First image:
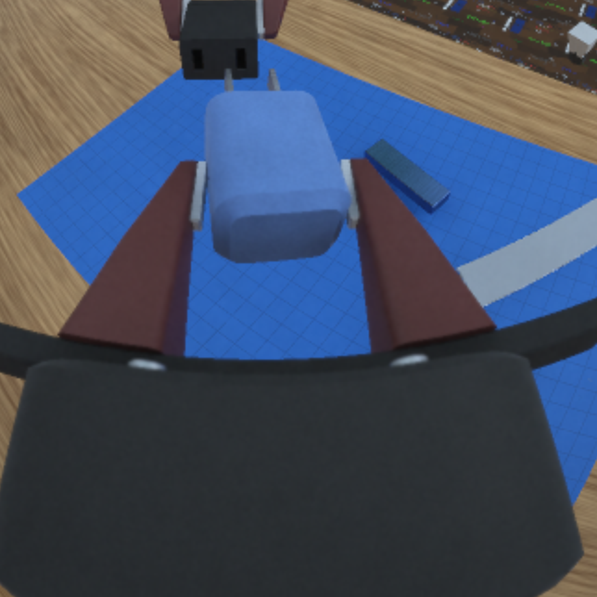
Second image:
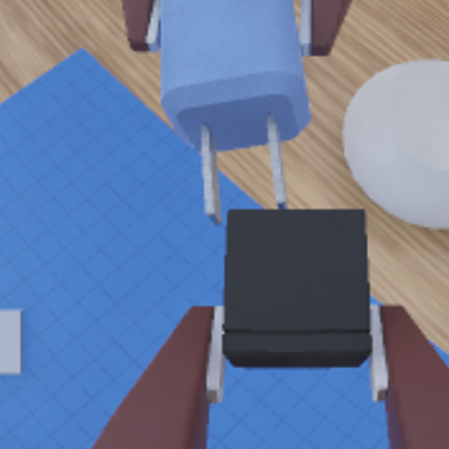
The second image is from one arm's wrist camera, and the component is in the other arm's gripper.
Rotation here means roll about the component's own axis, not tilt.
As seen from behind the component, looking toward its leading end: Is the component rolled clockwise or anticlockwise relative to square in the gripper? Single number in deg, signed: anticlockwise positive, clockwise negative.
-6.9
